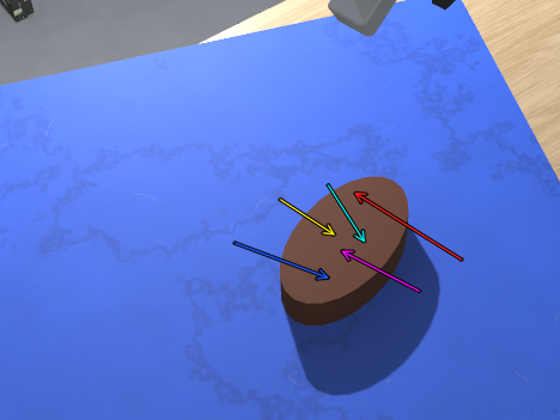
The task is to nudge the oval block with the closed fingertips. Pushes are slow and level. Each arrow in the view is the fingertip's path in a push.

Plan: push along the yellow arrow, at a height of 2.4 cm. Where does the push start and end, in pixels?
From (280, 199) to (333, 234)

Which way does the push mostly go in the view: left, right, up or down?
right

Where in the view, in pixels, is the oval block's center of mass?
(345, 248)

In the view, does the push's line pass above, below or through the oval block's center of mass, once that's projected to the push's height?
Through it

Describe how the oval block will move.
It slides along with almost no turn.
